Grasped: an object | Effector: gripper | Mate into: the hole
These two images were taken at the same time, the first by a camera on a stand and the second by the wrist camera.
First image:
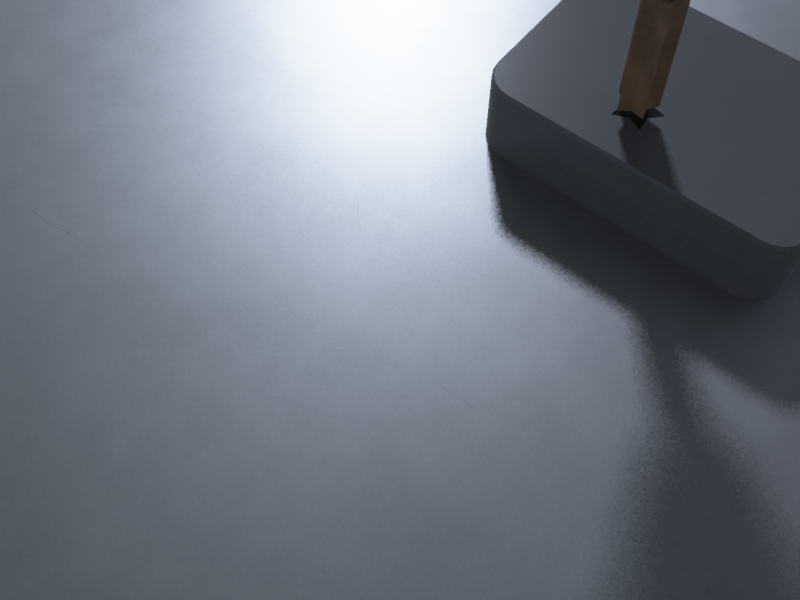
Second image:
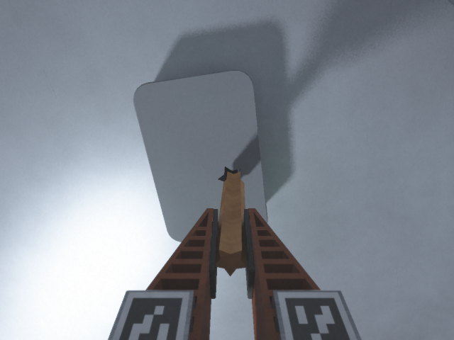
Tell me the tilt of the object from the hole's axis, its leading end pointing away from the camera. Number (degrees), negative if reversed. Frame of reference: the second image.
-2
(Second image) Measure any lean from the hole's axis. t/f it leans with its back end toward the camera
false
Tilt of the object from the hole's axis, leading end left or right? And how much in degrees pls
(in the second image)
2 deg right
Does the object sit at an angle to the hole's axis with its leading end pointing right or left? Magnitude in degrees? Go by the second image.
2 deg right
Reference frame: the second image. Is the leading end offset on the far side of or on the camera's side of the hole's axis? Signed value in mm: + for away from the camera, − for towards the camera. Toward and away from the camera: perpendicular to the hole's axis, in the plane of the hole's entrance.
0
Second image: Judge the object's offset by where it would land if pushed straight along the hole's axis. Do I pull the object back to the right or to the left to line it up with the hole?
left
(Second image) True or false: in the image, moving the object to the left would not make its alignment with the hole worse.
True
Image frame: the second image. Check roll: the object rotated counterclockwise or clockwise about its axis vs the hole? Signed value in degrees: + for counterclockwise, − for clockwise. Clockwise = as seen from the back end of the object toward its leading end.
10
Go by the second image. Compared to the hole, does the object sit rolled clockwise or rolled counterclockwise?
counterclockwise
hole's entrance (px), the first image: [637, 108]
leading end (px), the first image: [636, 103]
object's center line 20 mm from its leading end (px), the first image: [650, 50]
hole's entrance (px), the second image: [230, 177]
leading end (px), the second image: [233, 179]
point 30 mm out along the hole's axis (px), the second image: [231, 199]
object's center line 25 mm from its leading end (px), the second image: [232, 199]
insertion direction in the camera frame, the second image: [0.00, -0.34, 0.94]
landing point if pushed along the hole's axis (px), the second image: [233, 177]
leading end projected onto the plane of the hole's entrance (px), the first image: [633, 112]
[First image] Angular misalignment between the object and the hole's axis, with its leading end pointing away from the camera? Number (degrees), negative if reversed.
-3
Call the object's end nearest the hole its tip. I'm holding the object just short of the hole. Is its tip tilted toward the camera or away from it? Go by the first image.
Toward the camera.
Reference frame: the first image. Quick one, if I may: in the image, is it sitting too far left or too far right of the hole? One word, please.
left
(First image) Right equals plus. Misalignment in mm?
-1 mm
